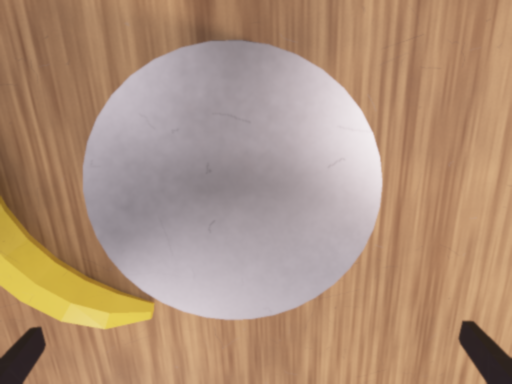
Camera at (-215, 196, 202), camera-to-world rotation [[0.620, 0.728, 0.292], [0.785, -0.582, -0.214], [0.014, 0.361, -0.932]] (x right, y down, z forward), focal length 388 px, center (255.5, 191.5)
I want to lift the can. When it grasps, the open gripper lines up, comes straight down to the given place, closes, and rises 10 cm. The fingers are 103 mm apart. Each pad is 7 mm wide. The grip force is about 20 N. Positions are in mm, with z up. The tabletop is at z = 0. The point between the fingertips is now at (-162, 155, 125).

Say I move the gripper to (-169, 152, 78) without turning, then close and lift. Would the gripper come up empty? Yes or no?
Yes
